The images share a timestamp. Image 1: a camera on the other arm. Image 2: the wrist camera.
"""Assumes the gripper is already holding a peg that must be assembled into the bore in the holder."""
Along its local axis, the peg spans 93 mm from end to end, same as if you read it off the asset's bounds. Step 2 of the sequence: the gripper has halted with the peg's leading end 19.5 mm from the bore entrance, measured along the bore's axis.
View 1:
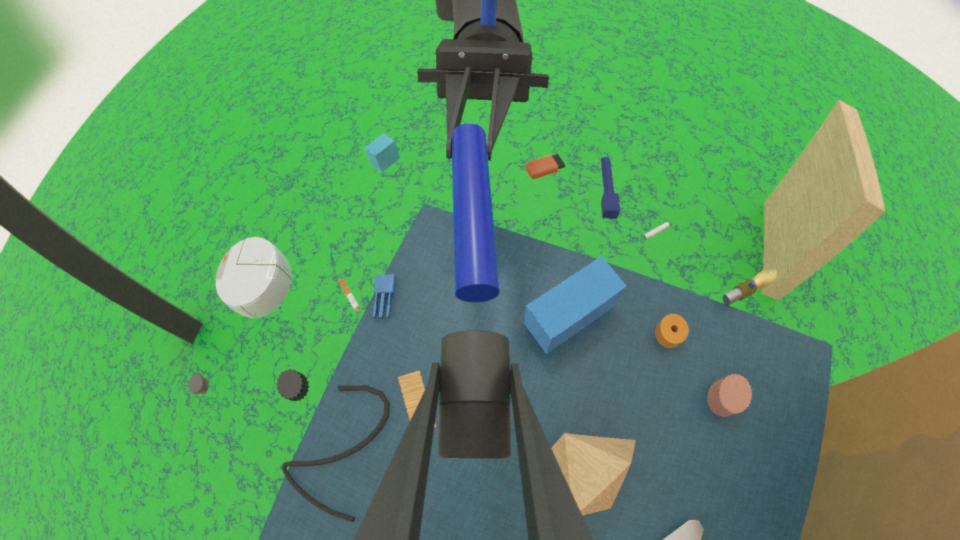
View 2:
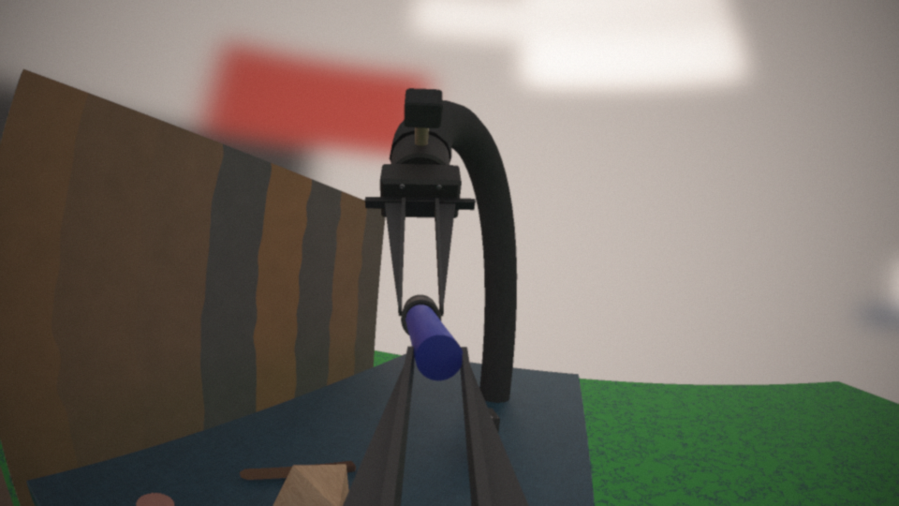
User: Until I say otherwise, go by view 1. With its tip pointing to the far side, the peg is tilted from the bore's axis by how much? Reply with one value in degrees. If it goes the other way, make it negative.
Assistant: -1
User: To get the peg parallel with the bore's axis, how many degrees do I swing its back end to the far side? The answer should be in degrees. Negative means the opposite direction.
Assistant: -1
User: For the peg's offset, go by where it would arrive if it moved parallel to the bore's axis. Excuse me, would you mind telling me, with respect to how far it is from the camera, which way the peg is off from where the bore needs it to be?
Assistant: Too near the camera
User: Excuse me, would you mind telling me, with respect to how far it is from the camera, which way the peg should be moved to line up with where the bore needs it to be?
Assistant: Farther from the camera
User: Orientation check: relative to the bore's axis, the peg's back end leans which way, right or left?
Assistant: left
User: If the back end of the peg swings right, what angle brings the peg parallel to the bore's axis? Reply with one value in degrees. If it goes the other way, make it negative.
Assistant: 3
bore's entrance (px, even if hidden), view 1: [475, 340]
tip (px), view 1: [477, 293]
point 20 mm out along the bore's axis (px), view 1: [475, 295]
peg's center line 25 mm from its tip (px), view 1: [474, 242]
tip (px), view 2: [420, 319]
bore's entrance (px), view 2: [421, 319]
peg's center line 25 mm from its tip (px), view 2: [424, 326]
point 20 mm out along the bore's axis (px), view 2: [421, 324]
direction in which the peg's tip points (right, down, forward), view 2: [-0.15, 0.01, 0.99]
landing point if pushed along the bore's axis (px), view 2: [420, 315]
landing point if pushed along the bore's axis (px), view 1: [477, 338]
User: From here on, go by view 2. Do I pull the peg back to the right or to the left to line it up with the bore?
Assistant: right
